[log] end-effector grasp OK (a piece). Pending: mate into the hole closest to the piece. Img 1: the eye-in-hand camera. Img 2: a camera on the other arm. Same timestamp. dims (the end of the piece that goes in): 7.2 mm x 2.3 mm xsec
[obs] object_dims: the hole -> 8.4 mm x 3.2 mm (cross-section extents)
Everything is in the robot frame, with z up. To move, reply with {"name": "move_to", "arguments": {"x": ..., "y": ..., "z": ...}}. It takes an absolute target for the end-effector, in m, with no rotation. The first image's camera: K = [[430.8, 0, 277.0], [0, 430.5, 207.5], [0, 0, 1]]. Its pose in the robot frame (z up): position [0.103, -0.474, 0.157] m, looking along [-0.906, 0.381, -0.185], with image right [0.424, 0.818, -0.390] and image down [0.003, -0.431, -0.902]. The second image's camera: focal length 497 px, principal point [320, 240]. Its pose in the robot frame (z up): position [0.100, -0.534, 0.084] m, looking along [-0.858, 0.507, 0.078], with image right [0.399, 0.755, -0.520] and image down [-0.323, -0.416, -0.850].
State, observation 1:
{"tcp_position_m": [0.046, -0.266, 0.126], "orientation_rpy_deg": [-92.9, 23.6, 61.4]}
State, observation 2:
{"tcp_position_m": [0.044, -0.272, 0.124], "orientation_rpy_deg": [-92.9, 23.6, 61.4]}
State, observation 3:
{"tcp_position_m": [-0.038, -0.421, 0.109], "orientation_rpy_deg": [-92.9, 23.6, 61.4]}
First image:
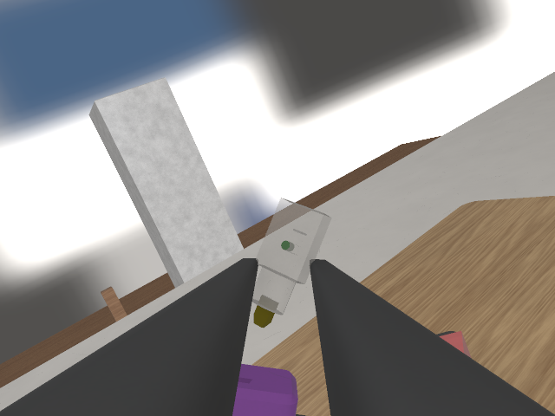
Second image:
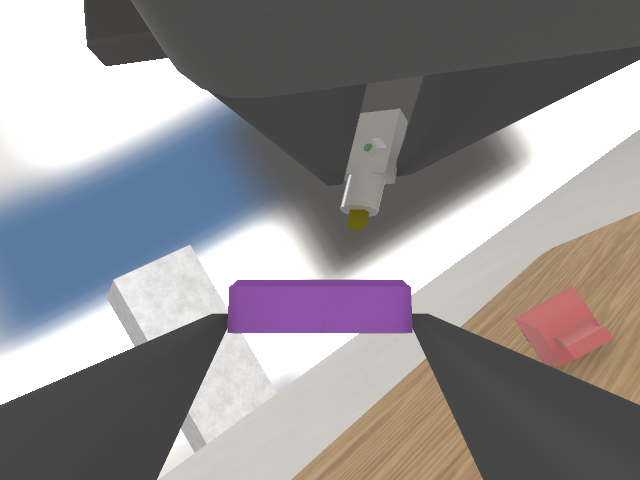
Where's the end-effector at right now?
[-0.038, -0.421, 0.109]

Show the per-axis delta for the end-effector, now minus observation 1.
[-0.084, -0.155, -0.017]
